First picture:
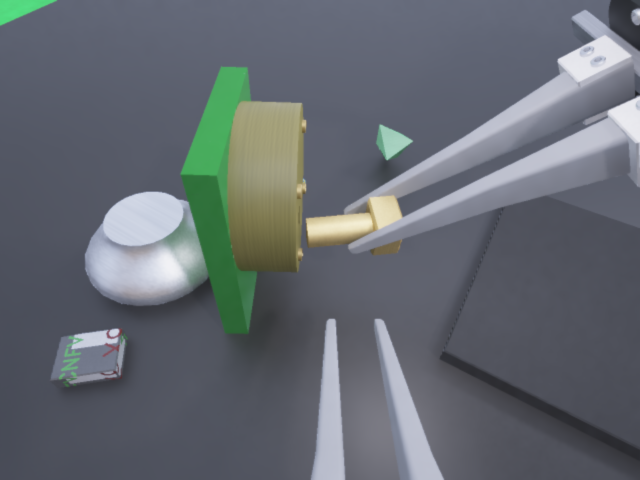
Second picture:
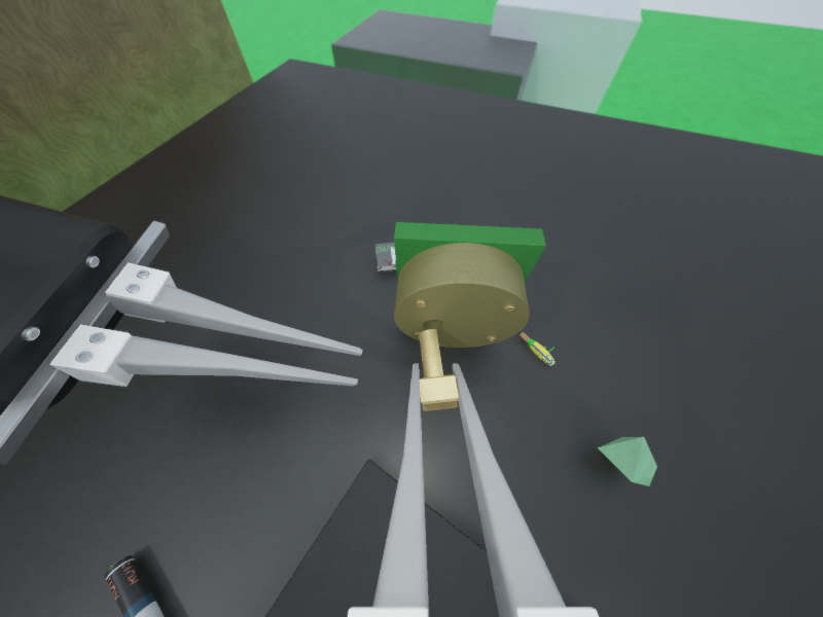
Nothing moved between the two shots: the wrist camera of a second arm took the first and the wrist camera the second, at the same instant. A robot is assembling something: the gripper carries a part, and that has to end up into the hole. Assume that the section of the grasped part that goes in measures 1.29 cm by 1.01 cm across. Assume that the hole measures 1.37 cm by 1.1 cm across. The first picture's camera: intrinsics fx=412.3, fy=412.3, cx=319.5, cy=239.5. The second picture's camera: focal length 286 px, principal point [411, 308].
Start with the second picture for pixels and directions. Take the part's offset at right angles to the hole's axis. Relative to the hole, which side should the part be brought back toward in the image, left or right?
Right

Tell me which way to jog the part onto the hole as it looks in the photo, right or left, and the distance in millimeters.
Right, 2.4 millimeters

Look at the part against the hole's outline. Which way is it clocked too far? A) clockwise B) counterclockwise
B

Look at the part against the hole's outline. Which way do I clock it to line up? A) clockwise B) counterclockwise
A

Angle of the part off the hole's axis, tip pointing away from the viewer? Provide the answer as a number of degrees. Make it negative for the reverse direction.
0

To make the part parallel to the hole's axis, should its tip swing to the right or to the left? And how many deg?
right, 9°

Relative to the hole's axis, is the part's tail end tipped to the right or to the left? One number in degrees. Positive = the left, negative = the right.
-9

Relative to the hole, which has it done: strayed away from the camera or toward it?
away

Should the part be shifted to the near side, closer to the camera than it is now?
Yes

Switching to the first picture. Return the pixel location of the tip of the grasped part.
[306, 232]

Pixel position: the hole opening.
[299, 221]

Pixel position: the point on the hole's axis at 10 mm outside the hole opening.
[322, 221]

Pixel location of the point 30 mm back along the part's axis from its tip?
[375, 226]

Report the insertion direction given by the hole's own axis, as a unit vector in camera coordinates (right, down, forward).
[-1.00, -0.03, -0.01]

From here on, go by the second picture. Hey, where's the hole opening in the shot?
[434, 325]

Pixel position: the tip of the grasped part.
[430, 334]

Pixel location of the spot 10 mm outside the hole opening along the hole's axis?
[434, 341]

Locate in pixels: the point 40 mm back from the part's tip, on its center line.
[440, 406]

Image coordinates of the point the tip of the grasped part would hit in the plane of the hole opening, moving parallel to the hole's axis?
[430, 329]

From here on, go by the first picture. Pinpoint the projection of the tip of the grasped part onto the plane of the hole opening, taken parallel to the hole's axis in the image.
[298, 232]

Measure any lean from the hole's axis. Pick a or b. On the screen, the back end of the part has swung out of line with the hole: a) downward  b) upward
b
